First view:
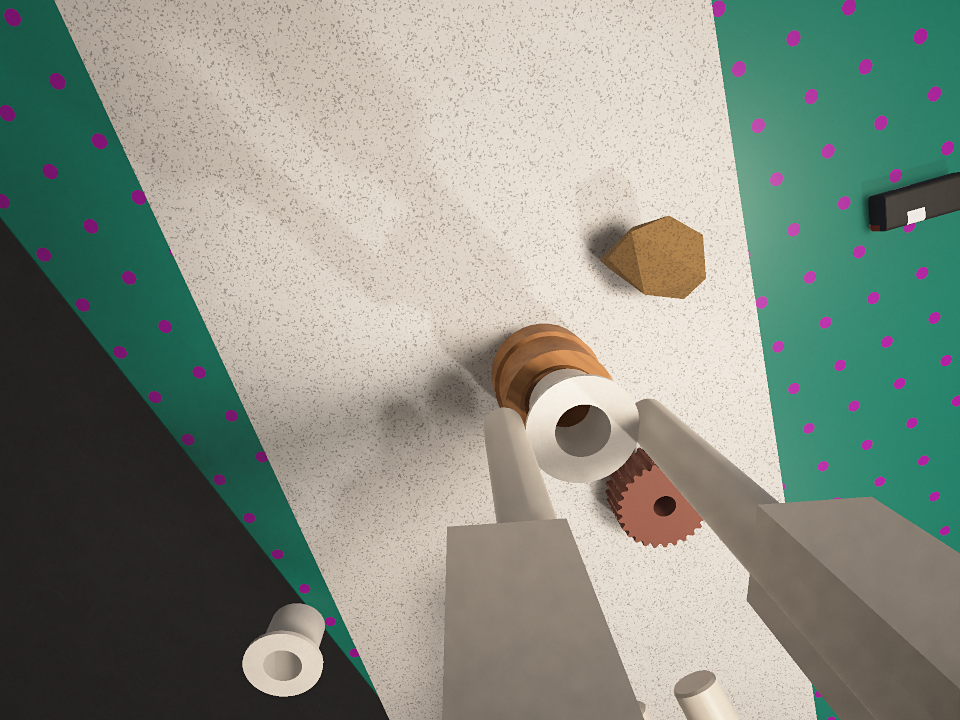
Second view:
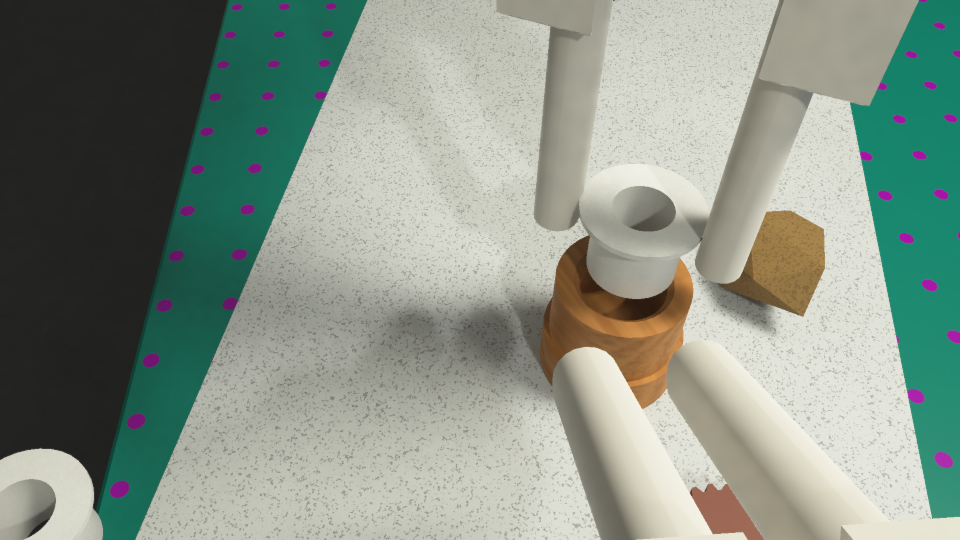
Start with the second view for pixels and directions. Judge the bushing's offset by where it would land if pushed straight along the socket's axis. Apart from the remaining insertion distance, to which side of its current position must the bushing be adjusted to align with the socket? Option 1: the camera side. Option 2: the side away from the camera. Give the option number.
1
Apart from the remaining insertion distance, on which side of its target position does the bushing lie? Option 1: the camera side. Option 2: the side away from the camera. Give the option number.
2
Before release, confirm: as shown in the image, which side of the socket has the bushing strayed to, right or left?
Right
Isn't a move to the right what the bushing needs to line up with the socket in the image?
No
